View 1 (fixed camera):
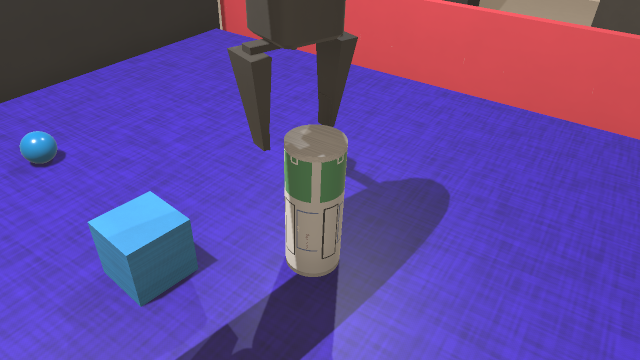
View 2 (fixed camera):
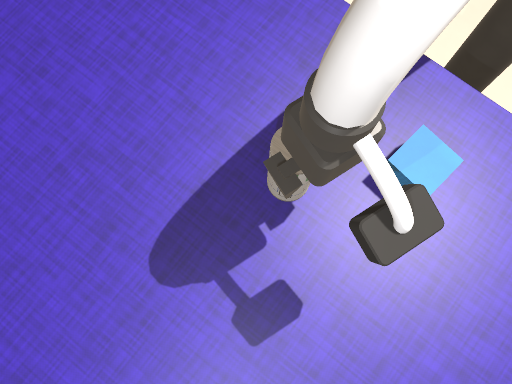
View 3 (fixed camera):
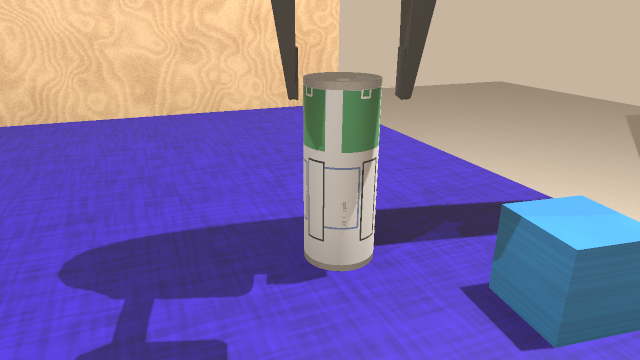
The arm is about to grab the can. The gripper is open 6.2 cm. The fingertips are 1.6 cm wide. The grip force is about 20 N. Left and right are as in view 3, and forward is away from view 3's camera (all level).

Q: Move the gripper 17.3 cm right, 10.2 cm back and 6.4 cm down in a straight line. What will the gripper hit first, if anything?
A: Nothing
